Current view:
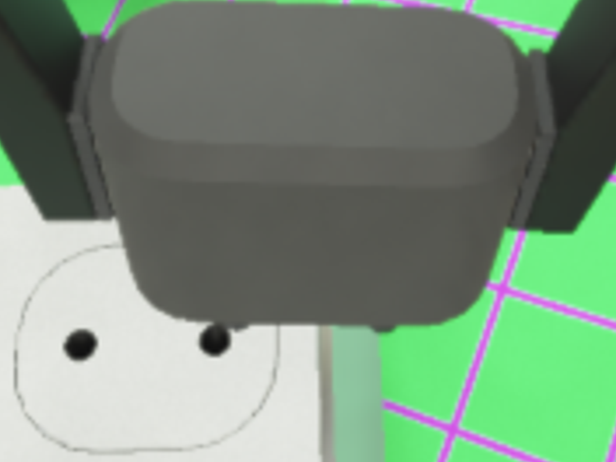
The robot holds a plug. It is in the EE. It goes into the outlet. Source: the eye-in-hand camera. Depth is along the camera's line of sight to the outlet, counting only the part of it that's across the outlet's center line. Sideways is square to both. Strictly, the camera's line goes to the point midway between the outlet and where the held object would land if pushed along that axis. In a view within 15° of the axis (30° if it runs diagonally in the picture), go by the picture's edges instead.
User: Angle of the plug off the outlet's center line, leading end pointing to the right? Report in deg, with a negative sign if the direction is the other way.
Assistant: -7

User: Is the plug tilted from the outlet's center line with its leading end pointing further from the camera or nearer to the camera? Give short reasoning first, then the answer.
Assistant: Leading end at (310, 319)
50 mm back along its center line: (317, 70)
If it were straight, that would be at (293, 166)
The difference has a component of 85.3 px further from the camera
At about 10.29 px/mm, that's 85.3 / 10.29 = 8.3 mm
Its rear end leans asin(8.3 / 50) = 10° that way, so its leading end points nearer to the camera
Final answer: Nearer

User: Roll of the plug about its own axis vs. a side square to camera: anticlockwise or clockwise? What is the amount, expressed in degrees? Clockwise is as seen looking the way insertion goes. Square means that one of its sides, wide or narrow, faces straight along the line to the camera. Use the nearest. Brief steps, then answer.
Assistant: Across its leading end, its midline runs from (221, 318) to (398, 321)
Square to the camera, that would run from (221, 318) to (398, 321)
So it's rolled about 0°
Final answer: 0°
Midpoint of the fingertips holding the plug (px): (314, 186)
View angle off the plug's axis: 27°
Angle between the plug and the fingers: 0°
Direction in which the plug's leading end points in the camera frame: [-0.06, 0.59, 0.80]
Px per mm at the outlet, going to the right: 7.3
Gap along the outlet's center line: 12.7 mm
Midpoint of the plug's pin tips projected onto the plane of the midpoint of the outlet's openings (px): (312, 343)
